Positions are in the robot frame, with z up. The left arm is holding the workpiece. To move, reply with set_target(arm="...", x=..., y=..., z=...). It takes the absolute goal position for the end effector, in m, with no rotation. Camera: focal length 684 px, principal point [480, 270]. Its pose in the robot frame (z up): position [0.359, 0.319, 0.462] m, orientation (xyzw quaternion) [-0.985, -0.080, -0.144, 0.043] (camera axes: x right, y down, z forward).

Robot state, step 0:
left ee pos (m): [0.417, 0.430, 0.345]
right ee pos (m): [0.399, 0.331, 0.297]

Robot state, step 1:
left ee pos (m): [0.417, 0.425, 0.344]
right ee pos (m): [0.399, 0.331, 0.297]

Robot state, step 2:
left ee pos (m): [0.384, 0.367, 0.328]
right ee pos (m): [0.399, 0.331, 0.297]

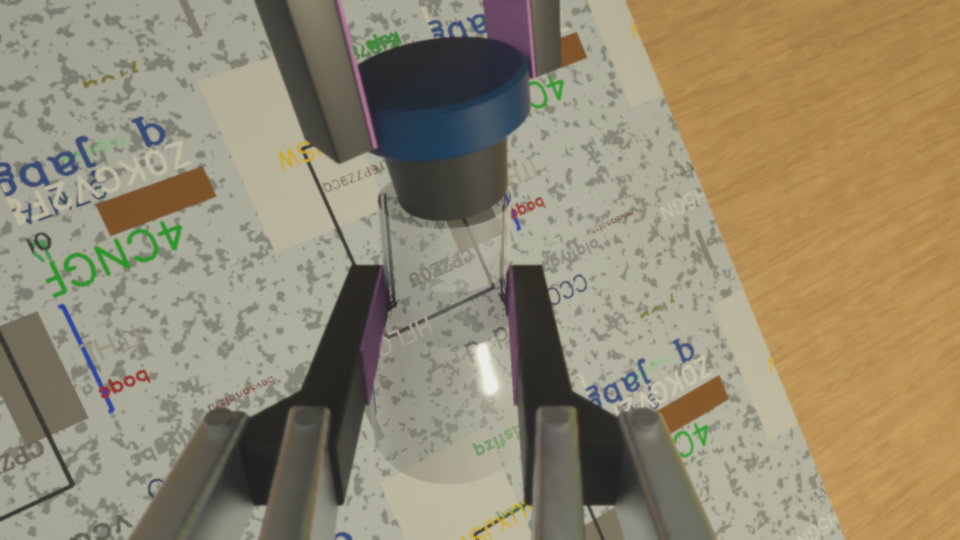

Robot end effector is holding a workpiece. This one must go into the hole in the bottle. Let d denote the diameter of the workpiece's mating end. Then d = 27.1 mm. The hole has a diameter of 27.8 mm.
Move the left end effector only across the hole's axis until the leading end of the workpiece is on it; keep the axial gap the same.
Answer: set_target(arm="left", x=0.382, y=0.368, z=0.326)
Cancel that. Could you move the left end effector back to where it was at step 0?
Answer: set_target(arm="left", x=0.417, y=0.430, z=0.345)
